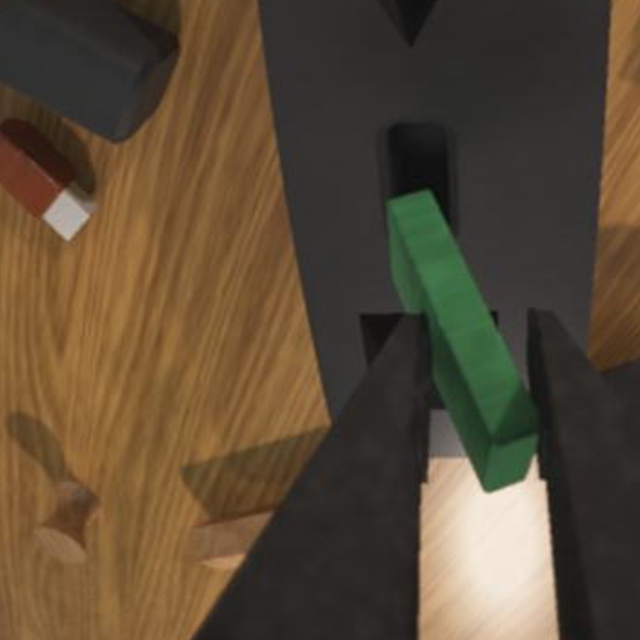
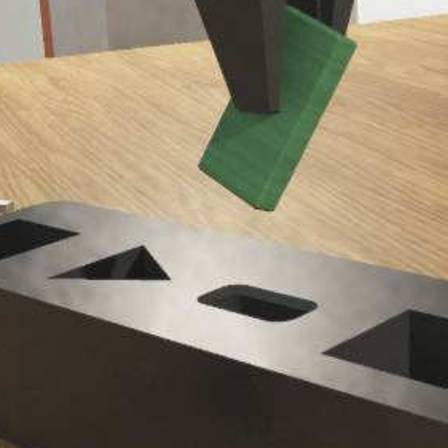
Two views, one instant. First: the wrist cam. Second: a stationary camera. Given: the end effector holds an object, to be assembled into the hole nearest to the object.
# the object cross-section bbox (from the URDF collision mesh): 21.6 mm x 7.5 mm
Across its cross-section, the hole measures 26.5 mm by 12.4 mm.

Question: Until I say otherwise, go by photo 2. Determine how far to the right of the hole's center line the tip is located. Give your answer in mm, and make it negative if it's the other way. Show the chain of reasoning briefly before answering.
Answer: Tip at x=234, y=190, hole at x=256, y=302
Gap along the axis ≈ 27.0 mm
Pushed straight in, it lands at x=241, y=298
Its miss has a component of 14.6 px left
Scale that way ≈ 4.14 px/mm
Offset = 14.6 / 4.14 = 3.5 mm
Answer: -3.5

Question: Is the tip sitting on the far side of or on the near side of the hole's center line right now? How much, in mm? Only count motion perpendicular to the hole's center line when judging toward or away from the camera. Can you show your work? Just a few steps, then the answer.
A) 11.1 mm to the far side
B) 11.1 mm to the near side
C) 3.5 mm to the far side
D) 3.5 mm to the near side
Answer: Photo 2: tip at x=234, y=190, hole at x=256, y=302
Photo 1: tip at x=408, y=233, hole at x=418, y=185
Let g be the gap along the axis, d the offset away from photo 2's camera, and s the offset to the right in photo 2
s ≈ -3.5 mm
In photo 2 it looks 26.6 mm out along the axis: 0.94 g + 0.34 d = 26.6
In photo 1 it looks 8.4 mm out along the axis: 0.47 g - 0.71 d + 0.52 s = 8.4
Solving: g = 27.0 mm, d = 3.5 mm
Answer: C

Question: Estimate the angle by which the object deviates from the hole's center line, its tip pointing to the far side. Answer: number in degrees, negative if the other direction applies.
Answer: -1

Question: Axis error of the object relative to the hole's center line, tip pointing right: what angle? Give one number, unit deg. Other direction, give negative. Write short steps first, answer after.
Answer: Tip at x=234, y=190
30 mm back along its center line: x=290, y=76
If it were straight, that would be at x=225, y=64
The difference has a component of 63.8 px right
At about 4.32 px/mm, that's 63.8 / 4.32 = 14.8 mm
Its back end leans asin(14.8 / 30) = 30° that way, so its tip points left
Answer: -30
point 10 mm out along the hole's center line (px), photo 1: x=415, y=209
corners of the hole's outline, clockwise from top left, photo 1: x=383, y=127, x=446, y=125, x=451, y=239, x=393, y=240
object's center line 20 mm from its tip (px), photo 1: x=451, y=329
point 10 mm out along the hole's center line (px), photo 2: x=253, y=262
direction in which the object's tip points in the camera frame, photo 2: [-0.44, 0.87, 0.21]
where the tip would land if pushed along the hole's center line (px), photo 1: x=418, y=163
